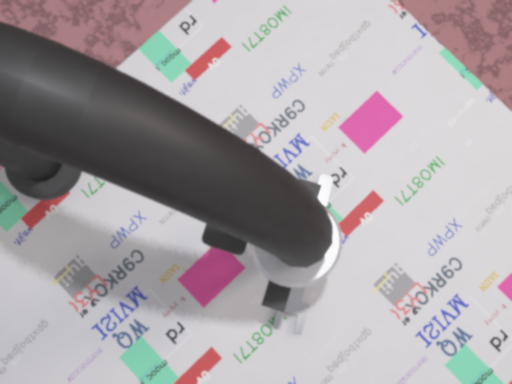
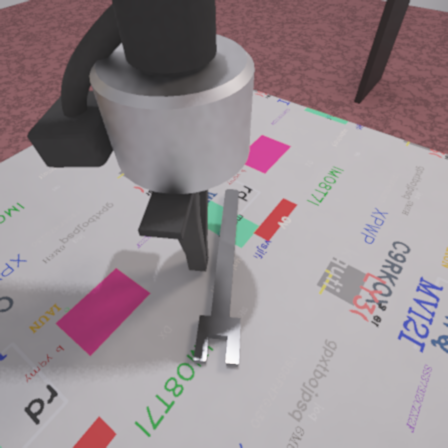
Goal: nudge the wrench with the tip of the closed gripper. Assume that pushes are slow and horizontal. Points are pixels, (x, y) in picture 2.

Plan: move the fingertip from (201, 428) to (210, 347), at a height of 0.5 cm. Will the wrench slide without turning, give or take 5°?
Yes
